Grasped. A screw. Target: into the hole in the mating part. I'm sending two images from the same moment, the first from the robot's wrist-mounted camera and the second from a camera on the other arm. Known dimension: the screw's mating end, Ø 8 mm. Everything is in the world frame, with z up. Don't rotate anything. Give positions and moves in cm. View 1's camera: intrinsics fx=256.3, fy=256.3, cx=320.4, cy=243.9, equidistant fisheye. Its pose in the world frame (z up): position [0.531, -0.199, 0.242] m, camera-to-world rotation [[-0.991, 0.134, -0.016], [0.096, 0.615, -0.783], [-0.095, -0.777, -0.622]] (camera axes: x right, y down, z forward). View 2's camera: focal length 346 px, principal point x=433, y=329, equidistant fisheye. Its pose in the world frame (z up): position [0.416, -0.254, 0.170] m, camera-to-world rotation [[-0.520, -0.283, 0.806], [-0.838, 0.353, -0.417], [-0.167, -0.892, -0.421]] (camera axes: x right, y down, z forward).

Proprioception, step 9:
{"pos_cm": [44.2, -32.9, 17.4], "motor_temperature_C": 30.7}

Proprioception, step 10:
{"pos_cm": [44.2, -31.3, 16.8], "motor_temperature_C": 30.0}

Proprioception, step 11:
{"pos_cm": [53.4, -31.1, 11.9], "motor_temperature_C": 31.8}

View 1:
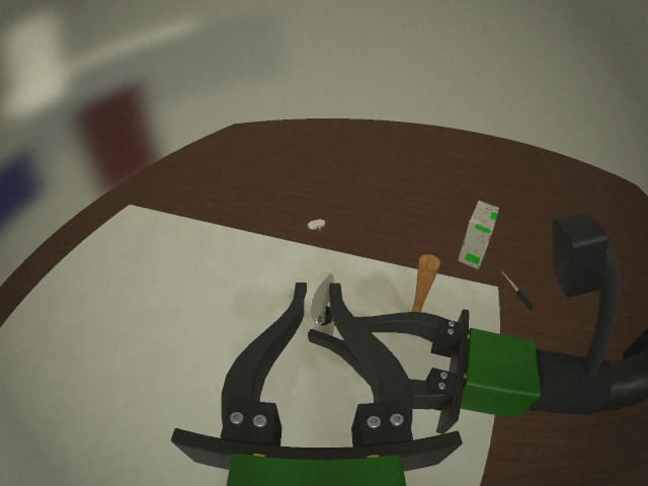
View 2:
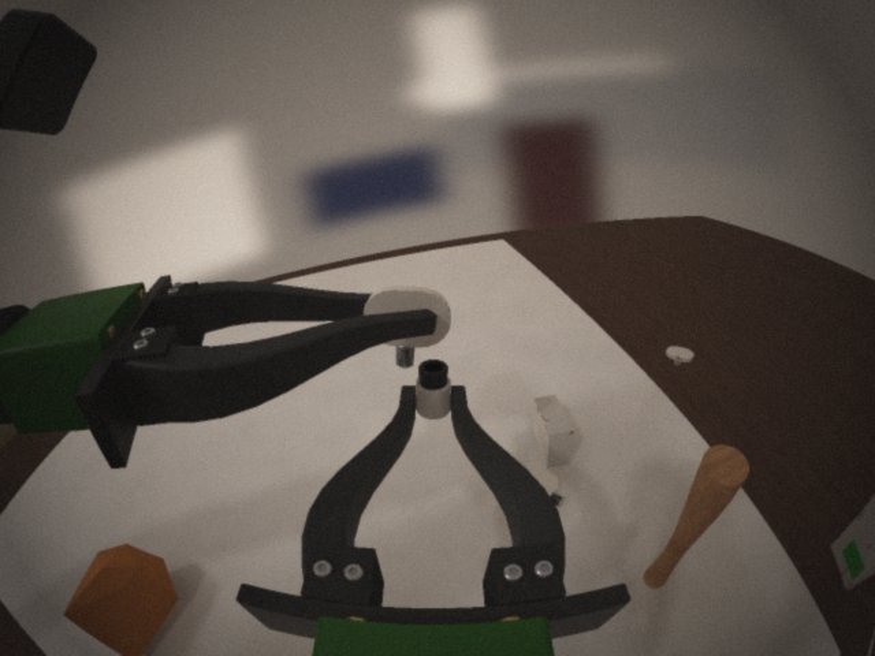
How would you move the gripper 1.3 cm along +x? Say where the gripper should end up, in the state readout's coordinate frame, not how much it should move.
[54.7, -31.1, 11.9]
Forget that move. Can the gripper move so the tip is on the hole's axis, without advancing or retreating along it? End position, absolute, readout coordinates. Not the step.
[53.0, -32.3, 11.7]
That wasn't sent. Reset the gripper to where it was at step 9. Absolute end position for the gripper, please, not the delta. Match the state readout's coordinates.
[44.2, -32.9, 17.4]
